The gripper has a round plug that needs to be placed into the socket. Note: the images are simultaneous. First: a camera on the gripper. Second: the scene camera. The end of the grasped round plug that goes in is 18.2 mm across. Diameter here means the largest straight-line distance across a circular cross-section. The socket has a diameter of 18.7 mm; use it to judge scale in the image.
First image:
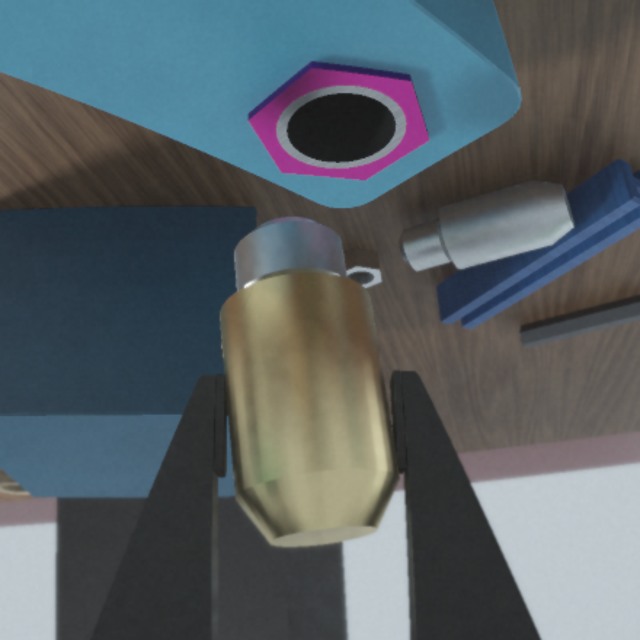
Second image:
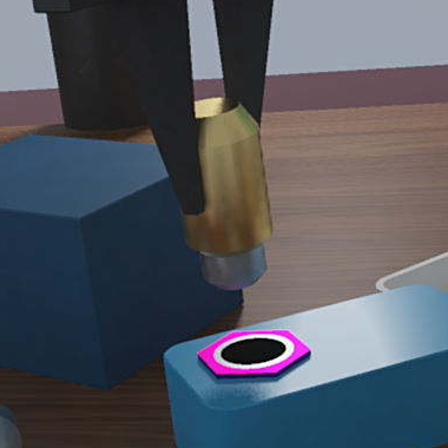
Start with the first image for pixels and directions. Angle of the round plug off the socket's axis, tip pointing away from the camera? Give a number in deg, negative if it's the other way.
0

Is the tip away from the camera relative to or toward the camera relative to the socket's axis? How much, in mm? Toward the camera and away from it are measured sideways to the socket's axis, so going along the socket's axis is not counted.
away, 8.1 mm

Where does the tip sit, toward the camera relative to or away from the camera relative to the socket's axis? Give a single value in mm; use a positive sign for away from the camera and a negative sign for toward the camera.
8.1

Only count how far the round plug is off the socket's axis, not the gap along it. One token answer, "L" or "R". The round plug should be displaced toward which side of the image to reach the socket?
R

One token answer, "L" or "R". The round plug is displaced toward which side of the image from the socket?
L

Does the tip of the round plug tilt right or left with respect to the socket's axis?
left

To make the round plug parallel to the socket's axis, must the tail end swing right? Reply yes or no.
no
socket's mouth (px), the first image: [341, 129]
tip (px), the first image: [286, 237]
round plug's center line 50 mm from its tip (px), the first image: [323, 532]
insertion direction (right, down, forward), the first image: [-0.05, -0.96, 0.28]
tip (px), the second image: [236, 280]
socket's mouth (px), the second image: [253, 351]
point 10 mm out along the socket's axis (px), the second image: [249, 318]
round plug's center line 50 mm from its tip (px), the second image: [210, 110]
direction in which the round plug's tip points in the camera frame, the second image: [0.13, 0.88, 0.45]
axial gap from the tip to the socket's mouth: 16.6 mm
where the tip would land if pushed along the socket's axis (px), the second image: [242, 333]
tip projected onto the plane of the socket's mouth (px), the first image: [283, 161]

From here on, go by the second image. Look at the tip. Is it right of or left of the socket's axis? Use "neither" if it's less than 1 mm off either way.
left

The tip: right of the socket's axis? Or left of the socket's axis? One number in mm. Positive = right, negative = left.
-2.5
